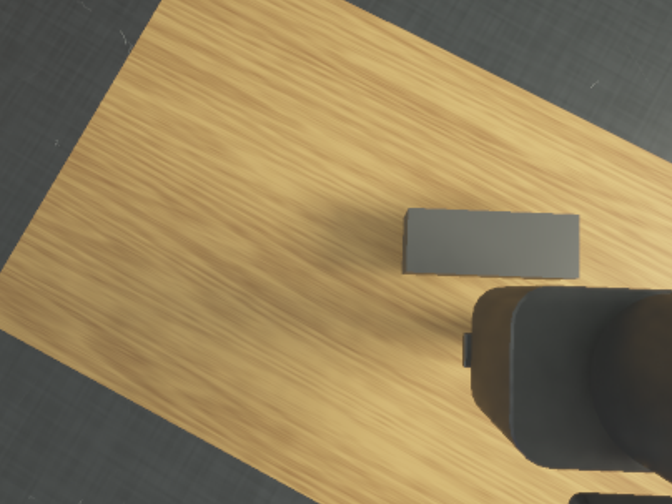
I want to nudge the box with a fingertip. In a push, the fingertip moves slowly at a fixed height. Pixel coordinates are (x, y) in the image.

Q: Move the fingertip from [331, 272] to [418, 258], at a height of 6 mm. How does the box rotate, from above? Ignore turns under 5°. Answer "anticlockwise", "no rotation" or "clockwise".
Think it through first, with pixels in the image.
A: In the image, it goes mostly right.
The center of mass is at [485, 246]. Projected to the push's height, it's at [480, 247].
The push's line passes through the center of mass.
Pushing right, through the center of mass, slides it with almost no turn.
Answer: no rotation
